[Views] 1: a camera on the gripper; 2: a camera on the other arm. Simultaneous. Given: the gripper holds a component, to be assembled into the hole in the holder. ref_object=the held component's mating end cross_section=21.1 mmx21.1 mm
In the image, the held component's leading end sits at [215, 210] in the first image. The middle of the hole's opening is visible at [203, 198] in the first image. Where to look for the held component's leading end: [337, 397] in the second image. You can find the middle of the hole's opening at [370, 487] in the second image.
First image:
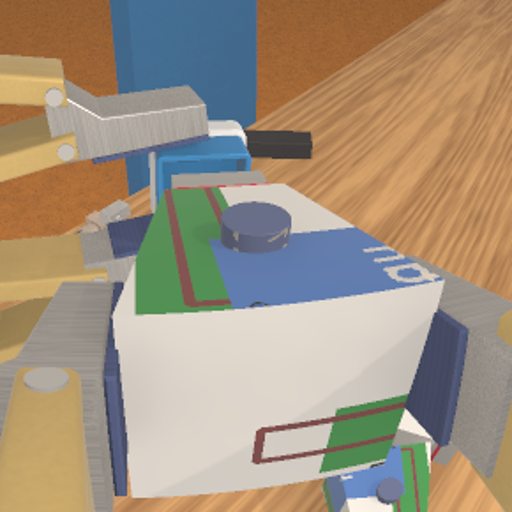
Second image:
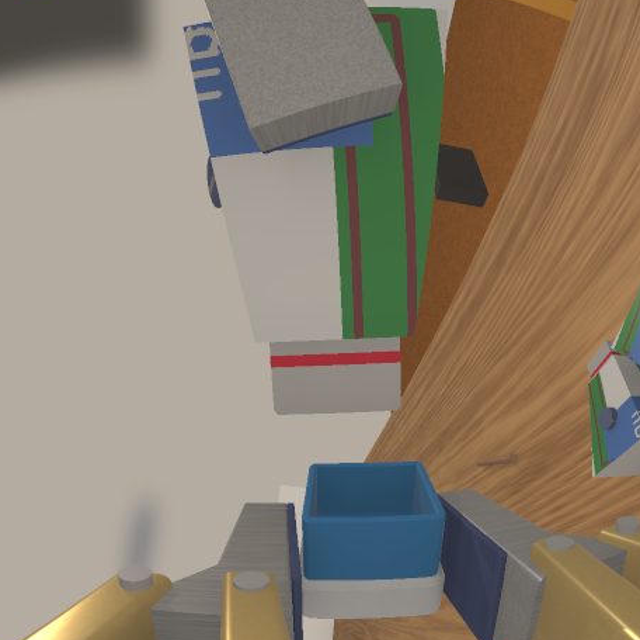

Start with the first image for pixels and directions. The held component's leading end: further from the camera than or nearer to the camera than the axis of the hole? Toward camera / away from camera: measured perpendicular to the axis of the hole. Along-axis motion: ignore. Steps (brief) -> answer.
The first image: tip at [215, 210], hole at [203, 198]
The second image: tip at [337, 397], hole at [370, 487]
Let g be the gap along the axis, d the offset away from the first image's camera, and s the offset to the right in the first image
s ≈ 2.0 mm
In the first image it looks 3.6 mm out along the axis: 0.49 g + 0.87 d - 0.01 s = 3.6
In the second image it looks 16.7 mm out along the axis: 0.89 g + 0.15 d + 0.43 s = 16.7
Solving: g = 18.9 mm, d = -6.5 mm
Final answer: nearer
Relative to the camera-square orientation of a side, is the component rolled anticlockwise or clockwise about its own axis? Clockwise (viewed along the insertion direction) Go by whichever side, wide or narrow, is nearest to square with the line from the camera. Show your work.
Across its tip, its midline runs from [173, 212] to [255, 208]
Square to the camera, that would run from [175, 222] to [254, 198]
So it's rolled about 16° clockwise
Final answer: clockwise
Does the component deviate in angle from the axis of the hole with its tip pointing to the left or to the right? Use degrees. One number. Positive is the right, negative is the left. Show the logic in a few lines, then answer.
Tip at [215, 210]
50 mm back along its center line: [257, 350]
If it were straight, that would be at [256, 356]
The difference has a component of 2.5 px to the right
At about 6.17 px/mm, that's 2.5 / 6.17 = 0.4 mm
Its rear end leans asin(0.4 / 50) = 0° that way
Final answer: 0
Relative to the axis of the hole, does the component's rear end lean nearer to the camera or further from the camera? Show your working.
Tip at [215, 210]
50 mm back along its center line: [257, 350]
If it were straight, that would be at [256, 356]
The difference has a component of 5.4 px nearer to the camera
At about 4.04 px/mm, that's 5.4 / 4.04 = 1.3 mm
Its rear end leans asin(1.3 / 50) = 1° that way, so its tip points further from the camera
Final answer: nearer
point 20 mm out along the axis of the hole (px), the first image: [213, 236]
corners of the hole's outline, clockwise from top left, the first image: [162, 163], [245, 159], [242, 229], [164, 234]
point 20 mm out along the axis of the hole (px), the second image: [372, 391]
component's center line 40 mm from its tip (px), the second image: [327, 184]
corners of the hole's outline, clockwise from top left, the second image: [316, 465], [416, 463], [436, 512], [311, 515]
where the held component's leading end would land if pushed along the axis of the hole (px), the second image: [337, 486]
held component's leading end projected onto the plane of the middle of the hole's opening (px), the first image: [205, 176]
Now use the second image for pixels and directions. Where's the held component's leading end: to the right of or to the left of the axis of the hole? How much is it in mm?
left, 6.6 mm
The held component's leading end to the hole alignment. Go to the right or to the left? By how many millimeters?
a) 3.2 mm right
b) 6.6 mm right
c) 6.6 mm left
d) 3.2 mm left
b
